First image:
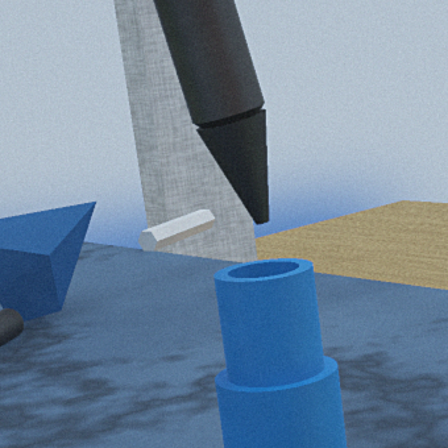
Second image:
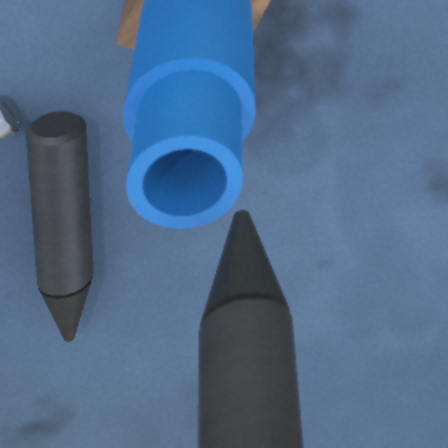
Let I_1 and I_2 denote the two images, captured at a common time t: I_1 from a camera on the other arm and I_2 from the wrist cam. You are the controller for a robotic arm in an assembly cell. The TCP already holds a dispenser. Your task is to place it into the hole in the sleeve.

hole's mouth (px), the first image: [263, 269]
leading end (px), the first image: [262, 222]
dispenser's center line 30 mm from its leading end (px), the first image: [198, 15]
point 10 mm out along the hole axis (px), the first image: [255, 204]
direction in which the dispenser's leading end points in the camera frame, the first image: [0.26, 0.92, 0.29]
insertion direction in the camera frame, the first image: [0.10, 0.96, 0.25]
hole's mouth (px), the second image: [185, 183]
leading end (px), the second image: [241, 215]
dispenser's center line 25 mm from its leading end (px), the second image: [249, 402]
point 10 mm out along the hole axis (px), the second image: [181, 234]
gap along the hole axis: 8 mm
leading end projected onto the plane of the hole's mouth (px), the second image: [241, 174]
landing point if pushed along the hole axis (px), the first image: [269, 279]
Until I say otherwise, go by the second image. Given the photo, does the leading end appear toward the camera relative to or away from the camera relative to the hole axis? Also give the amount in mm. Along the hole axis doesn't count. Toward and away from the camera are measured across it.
toward, 1 mm
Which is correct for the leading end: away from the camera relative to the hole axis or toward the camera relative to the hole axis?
toward
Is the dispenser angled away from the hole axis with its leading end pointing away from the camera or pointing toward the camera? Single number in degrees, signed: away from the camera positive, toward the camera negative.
-10
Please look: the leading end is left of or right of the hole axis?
right
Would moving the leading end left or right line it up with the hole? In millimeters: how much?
left, 7 mm
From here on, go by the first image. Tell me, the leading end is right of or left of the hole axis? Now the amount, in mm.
right, 1 mm
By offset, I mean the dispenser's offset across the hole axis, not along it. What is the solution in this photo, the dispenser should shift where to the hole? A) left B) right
A
